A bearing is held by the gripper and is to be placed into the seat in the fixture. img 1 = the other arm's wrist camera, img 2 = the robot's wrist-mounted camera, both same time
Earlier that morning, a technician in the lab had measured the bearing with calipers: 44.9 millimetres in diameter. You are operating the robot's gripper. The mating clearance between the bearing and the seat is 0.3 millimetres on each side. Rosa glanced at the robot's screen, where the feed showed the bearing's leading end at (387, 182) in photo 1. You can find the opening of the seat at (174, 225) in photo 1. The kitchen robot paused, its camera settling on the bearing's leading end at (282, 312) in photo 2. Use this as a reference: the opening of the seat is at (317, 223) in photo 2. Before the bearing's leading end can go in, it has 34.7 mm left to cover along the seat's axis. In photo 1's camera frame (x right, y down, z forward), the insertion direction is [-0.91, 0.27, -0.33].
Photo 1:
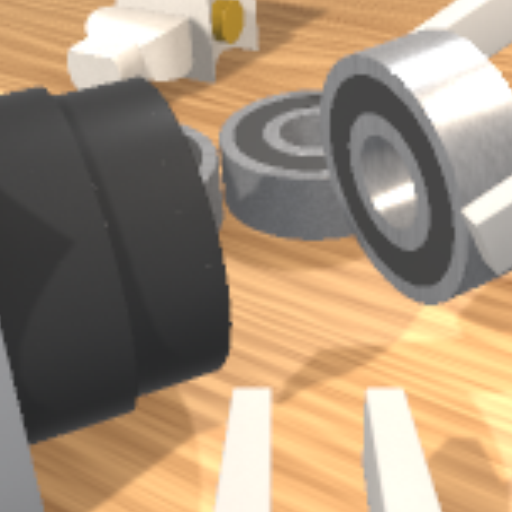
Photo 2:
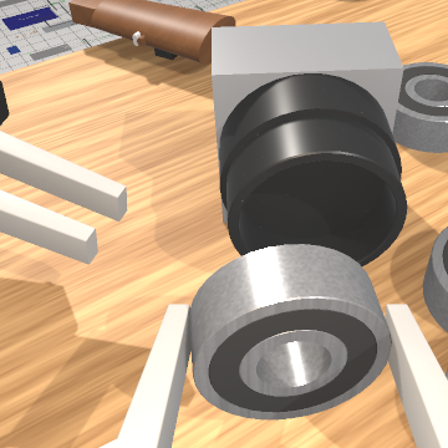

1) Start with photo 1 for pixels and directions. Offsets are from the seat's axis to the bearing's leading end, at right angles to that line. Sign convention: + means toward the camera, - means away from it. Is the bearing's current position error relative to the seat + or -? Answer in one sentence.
The error is +.
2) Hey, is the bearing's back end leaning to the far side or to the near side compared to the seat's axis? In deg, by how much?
Far side, 2°
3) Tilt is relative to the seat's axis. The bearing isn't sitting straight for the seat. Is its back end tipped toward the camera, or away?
Away
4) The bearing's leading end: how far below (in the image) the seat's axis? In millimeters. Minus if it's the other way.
+2.8
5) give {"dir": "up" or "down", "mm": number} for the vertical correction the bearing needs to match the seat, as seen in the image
{"dir": "up", "mm": 2.8}
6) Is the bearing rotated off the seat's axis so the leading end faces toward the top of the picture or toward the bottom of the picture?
Down
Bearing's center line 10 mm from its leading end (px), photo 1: (435, 163)
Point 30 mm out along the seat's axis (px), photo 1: (330, 182)
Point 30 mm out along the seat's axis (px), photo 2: (332, 306)
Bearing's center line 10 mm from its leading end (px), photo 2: (289, 345)
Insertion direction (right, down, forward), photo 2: [-0.07, -0.71, 0.70]
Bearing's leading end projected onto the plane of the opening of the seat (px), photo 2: (272, 212)
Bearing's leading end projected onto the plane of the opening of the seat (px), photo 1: (198, 236)
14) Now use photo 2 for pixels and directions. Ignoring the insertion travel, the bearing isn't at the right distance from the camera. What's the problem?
It's too close to the camera.
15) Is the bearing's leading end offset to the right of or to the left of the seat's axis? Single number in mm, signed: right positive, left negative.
-12.4
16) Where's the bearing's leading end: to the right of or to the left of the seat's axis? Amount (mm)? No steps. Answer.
Left, 12.4 mm
